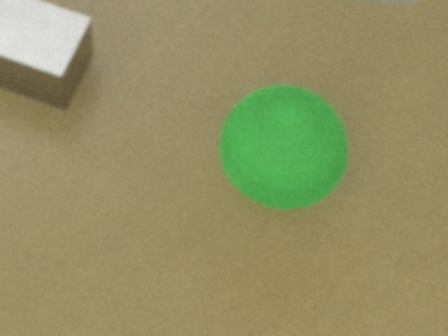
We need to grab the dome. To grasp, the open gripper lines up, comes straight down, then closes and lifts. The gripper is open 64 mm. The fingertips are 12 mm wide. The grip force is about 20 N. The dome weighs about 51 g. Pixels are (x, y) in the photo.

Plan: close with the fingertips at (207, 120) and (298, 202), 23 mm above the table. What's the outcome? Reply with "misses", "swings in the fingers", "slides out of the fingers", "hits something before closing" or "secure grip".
slides out of the fingers
